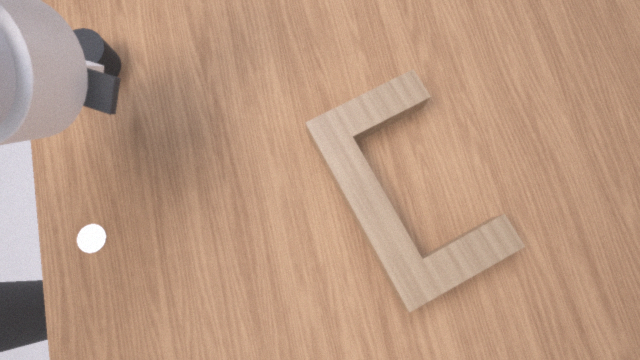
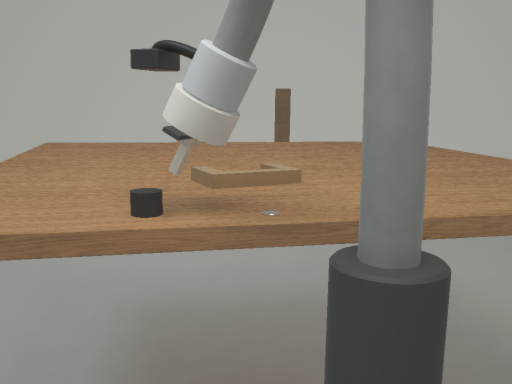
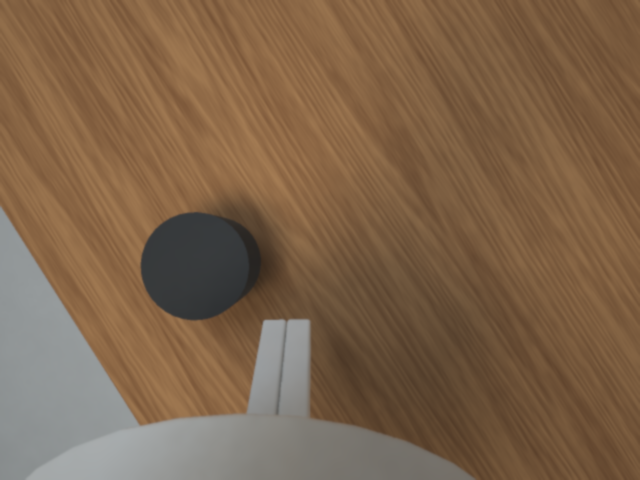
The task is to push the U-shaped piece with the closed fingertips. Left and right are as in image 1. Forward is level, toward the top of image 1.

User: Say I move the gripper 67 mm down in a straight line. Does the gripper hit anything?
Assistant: Yes
